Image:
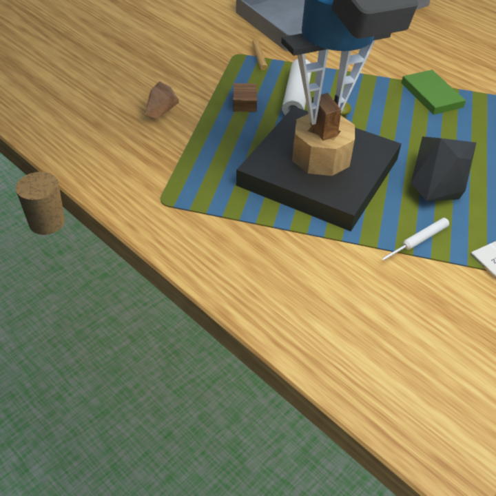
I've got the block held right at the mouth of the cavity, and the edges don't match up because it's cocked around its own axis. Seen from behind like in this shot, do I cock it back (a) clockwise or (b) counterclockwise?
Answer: b
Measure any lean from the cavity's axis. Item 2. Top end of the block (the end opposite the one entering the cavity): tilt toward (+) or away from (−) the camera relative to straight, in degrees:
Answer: 5.5°
